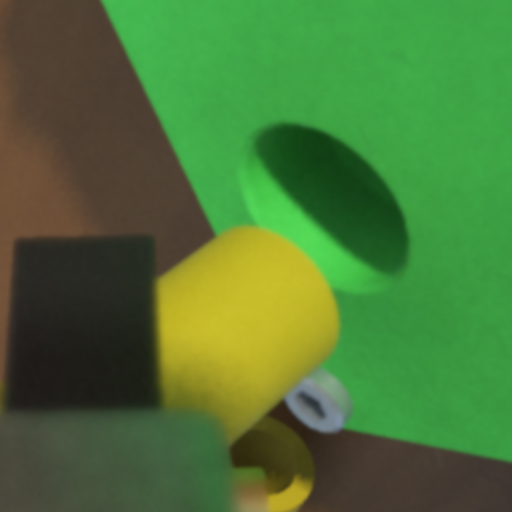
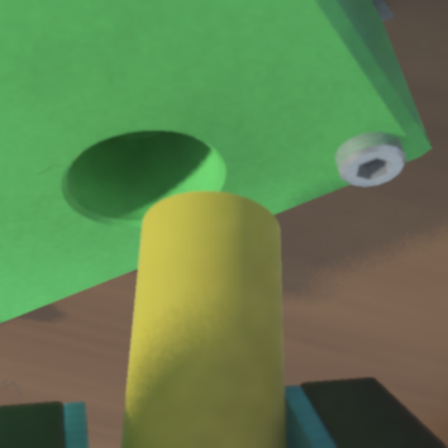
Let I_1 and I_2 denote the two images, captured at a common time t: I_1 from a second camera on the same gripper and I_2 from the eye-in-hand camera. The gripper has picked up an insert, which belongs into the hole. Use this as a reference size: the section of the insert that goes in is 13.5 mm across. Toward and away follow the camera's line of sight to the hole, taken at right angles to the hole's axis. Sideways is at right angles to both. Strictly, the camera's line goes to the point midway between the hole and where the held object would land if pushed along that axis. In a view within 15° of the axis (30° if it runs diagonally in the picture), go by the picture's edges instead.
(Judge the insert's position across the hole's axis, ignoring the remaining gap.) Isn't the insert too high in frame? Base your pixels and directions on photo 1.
No
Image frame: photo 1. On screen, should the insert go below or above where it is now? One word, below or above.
above
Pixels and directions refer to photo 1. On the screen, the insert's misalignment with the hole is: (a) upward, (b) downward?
(b) downward
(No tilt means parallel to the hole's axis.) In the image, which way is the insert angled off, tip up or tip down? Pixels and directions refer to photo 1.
Tip down
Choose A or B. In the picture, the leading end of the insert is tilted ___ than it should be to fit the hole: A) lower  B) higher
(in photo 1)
A
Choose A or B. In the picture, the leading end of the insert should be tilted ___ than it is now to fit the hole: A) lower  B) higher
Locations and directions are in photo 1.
B
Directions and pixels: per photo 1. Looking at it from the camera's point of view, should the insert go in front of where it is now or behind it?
front
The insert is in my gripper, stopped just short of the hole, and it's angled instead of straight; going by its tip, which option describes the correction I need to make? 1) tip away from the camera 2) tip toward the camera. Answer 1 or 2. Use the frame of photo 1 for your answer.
2
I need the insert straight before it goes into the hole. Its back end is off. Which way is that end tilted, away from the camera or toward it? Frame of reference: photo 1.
Toward the camera.
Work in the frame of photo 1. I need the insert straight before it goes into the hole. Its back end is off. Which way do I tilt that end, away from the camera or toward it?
Away from the camera.
